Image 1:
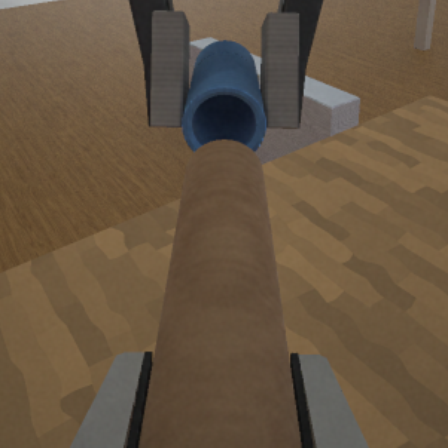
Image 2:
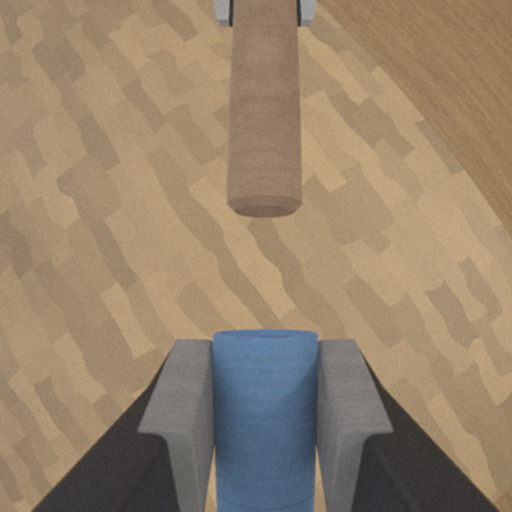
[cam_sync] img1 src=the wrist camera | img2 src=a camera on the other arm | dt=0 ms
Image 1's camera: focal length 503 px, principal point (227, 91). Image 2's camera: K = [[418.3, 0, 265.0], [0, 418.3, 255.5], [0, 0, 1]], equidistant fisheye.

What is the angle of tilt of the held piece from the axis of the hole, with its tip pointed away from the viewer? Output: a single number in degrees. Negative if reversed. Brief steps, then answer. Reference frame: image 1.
If it were straight, the held piece would be seen about 28° from end-on
It's seen about 28° from end-on
Its back end leans 28 - 28 = 0°
Answer: 0
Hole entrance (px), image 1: (224, 126)
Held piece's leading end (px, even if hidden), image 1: (224, 171)
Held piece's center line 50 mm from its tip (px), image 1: (222, 328)
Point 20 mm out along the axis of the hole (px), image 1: (223, 156)
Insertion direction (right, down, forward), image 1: [0.00, -0.32, 0.95]
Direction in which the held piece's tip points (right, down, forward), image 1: [0.00, -0.32, 0.95]
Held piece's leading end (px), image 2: (264, 212)
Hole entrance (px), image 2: (265, 333)
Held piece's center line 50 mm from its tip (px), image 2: (264, 41)
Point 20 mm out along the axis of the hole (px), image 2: (265, 251)
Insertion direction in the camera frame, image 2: [0.00, 1.00, -0.10]
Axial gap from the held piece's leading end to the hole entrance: 29.6 mm
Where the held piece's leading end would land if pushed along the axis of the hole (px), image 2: (264, 333)
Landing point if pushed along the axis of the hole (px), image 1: (224, 124)
